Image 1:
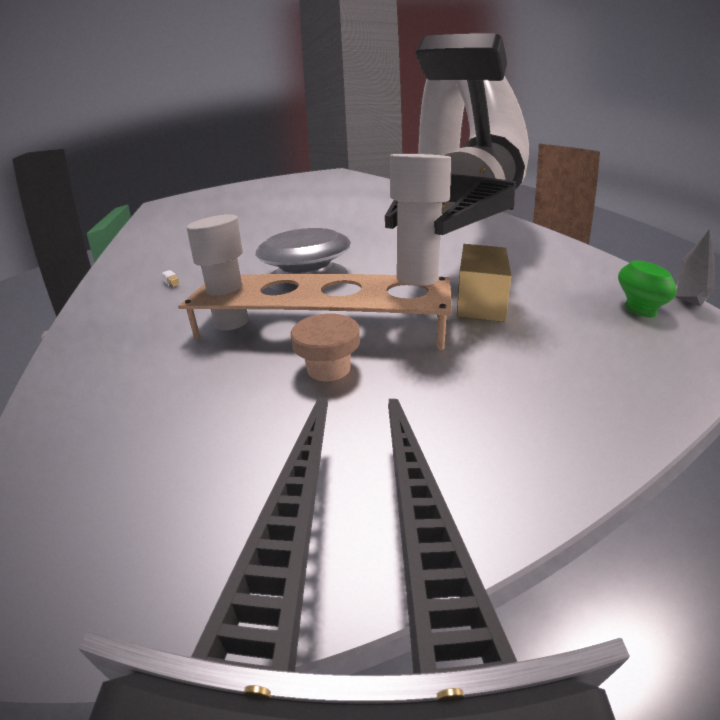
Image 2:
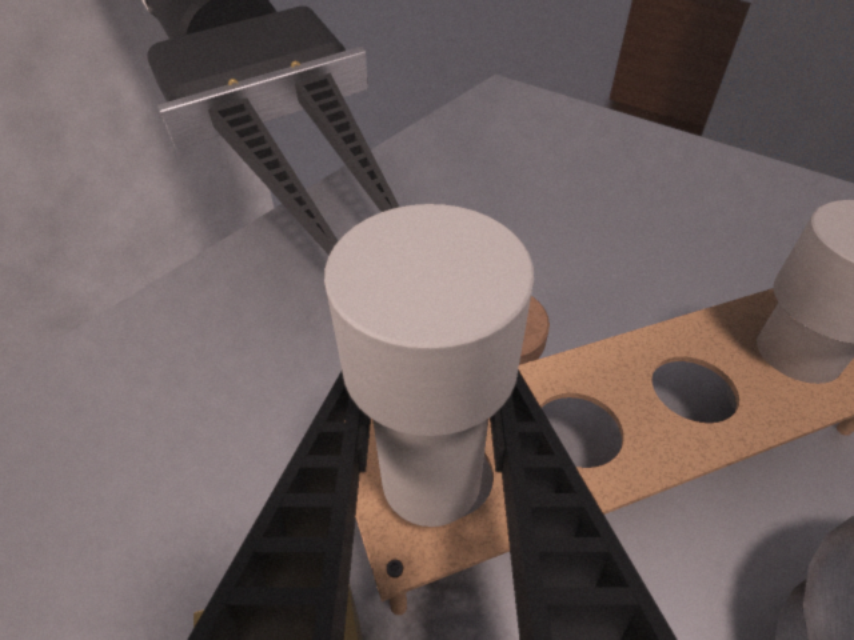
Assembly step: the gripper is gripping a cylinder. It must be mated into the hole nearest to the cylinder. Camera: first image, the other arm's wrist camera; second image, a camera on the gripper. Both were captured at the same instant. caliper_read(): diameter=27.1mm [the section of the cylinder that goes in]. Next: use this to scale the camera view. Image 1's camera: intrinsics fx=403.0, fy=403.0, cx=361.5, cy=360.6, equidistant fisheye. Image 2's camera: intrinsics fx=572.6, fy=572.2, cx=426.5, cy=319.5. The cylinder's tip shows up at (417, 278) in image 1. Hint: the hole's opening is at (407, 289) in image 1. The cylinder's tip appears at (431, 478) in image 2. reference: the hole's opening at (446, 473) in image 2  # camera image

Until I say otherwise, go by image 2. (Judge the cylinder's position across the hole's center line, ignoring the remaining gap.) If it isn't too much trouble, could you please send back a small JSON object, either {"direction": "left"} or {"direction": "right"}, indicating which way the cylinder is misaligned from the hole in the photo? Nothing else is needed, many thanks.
{"direction": "left"}
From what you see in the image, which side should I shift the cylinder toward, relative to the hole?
The right
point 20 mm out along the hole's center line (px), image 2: (448, 435)
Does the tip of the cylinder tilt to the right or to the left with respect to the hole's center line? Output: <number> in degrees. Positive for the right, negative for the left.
1
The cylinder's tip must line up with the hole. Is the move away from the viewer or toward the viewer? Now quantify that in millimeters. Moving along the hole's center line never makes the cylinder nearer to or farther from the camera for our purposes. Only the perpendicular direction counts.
5.5 mm away
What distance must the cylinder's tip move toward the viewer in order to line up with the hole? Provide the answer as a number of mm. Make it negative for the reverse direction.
-5.5
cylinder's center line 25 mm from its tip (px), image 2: (430, 430)
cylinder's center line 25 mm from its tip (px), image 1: (418, 241)
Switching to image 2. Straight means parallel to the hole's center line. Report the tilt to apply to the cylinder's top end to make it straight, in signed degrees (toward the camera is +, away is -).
-2°
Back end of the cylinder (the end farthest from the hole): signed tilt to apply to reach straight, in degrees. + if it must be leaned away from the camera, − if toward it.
2°
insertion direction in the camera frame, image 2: [0.00, 0.70, 0.72]
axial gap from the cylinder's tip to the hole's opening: 7.0 mm
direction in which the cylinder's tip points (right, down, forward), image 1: [0.02, 0.85, 0.53]
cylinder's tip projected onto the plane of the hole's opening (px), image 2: (431, 490)
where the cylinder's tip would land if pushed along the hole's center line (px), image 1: (417, 287)
